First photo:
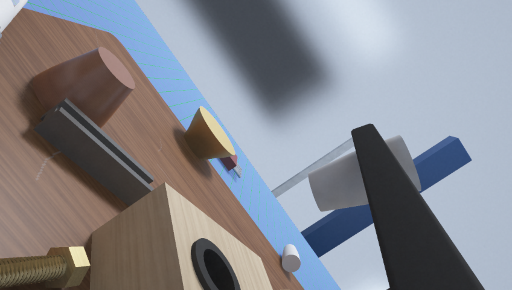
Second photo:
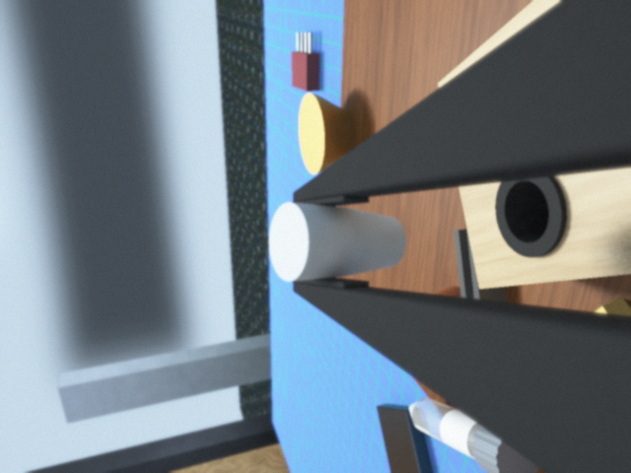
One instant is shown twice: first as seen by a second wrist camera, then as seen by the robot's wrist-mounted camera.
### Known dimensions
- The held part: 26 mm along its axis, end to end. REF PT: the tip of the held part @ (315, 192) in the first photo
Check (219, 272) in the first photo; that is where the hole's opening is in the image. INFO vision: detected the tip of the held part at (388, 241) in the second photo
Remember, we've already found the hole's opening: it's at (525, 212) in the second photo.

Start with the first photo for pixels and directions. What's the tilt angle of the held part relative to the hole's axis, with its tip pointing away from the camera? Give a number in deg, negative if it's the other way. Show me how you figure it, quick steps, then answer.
If it were straight, the held part would be seen about 87° from end-on
It's seen about 82° from end-on
Its back end leans 87 - 82 = 5° towards the camera, so its tip points away from the camera
Final answer: 5
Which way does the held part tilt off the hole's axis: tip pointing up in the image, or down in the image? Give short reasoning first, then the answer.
Tip at (315, 192)
20 mm back along its center line: (386, 169)
If it were straight, that would be at (376, 151)
The difference has a component of 20.5 px down in the image
At about 3.81 px/mm, that's 20.5 / 3.81 = 5.4 mm
Its back end leans asin(5.4 / 20) = 16° that way, so its tip points up in the image
Final answer: up
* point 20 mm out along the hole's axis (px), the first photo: (277, 234)
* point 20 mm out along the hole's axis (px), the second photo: (453, 221)
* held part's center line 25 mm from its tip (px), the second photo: (291, 241)
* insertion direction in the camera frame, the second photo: [0.94, -0.13, 0.31]
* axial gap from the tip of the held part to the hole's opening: 35.4 mm
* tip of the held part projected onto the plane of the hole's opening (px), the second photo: (517, 223)
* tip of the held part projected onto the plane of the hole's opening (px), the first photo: (212, 259)
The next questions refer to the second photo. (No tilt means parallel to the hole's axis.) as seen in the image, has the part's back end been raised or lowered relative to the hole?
it's been raised.
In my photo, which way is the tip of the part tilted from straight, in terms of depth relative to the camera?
Away from the camera
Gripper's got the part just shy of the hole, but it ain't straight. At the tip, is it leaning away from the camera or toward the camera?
Away
